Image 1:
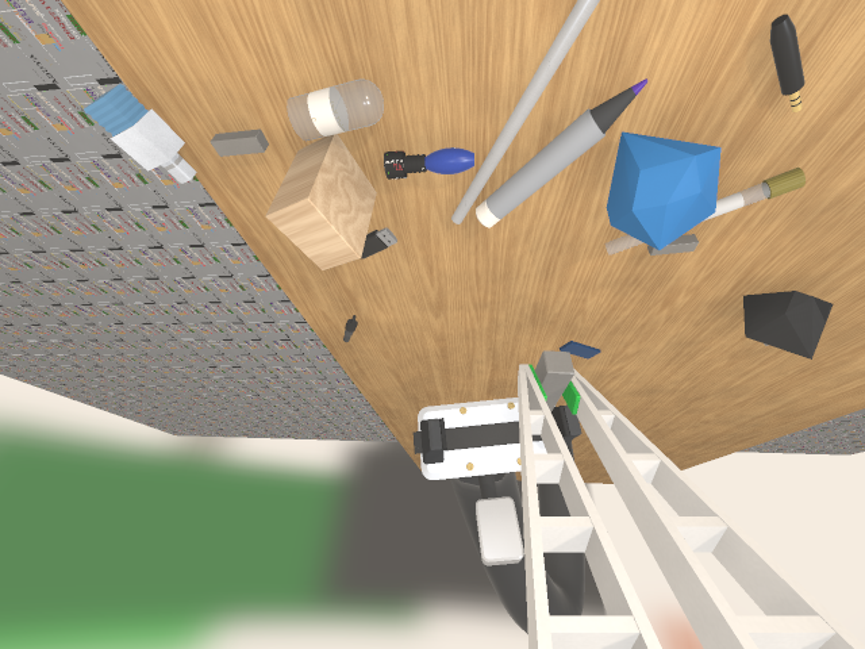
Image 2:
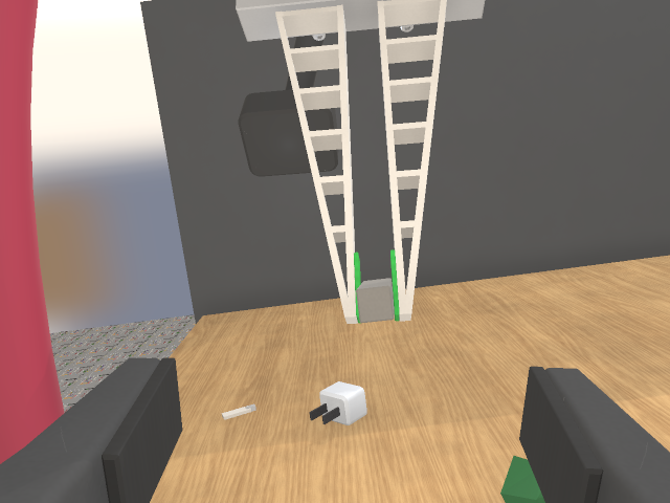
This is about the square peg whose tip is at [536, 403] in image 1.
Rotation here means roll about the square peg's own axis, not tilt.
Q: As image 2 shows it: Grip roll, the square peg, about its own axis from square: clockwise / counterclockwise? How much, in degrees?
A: Counterclockwise, 3°
